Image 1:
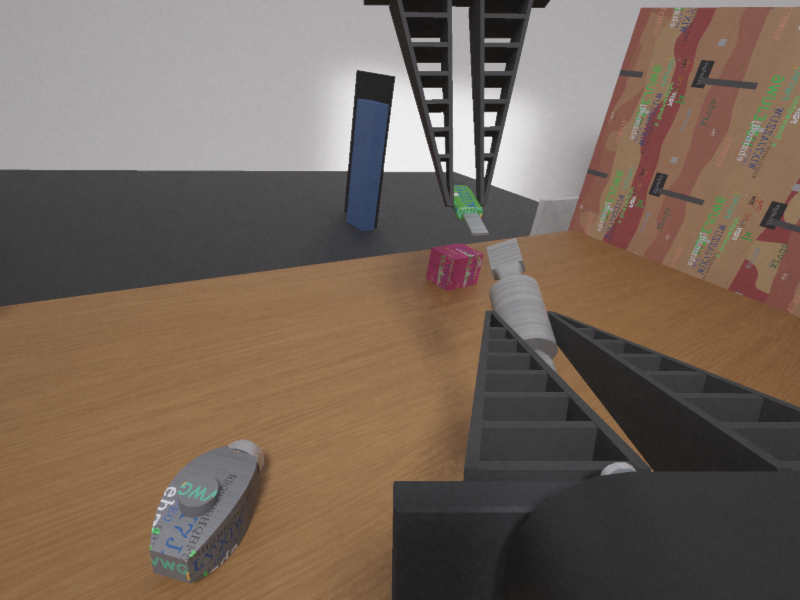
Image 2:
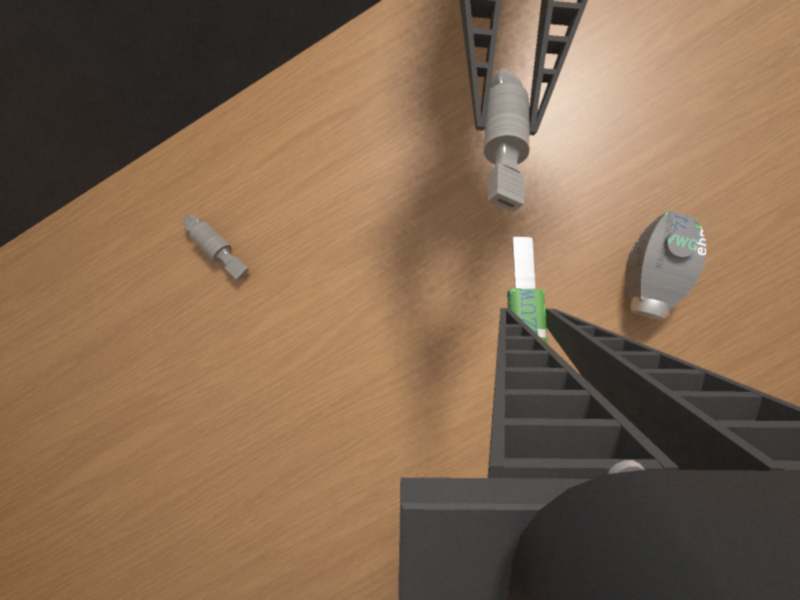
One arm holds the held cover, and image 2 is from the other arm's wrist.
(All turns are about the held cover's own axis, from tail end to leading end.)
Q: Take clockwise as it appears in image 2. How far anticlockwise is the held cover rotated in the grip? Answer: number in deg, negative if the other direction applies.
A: -25
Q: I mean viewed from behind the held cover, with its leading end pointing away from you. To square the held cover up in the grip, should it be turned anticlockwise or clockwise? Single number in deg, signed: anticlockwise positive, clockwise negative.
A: -25
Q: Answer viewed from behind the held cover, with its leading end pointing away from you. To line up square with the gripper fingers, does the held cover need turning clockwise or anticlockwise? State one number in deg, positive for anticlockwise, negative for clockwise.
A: -25
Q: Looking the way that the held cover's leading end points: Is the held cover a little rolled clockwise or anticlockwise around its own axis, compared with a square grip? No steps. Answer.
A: anticlockwise
